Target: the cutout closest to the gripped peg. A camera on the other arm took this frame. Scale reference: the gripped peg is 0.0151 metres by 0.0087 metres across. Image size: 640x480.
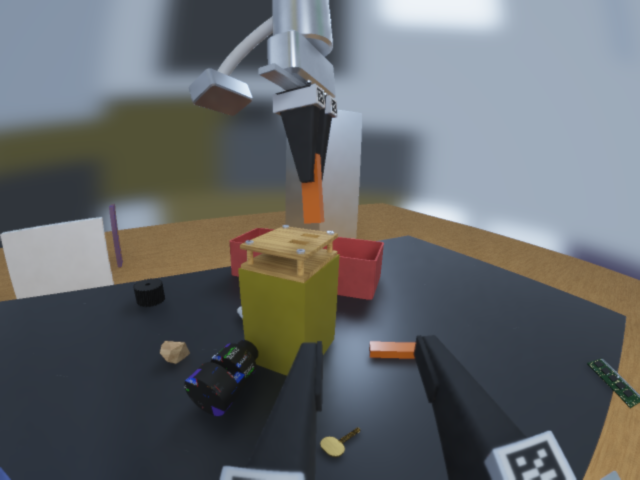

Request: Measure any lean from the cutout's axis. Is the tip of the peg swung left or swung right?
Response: It's swung right.
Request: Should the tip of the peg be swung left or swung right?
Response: It should be swung left.
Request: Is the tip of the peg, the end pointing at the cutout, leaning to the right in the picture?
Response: Yes
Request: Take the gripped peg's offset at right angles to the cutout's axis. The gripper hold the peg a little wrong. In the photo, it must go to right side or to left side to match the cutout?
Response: Left side
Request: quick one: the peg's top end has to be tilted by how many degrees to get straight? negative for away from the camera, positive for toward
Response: +10°
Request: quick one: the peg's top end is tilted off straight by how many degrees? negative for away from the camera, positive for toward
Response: -10°
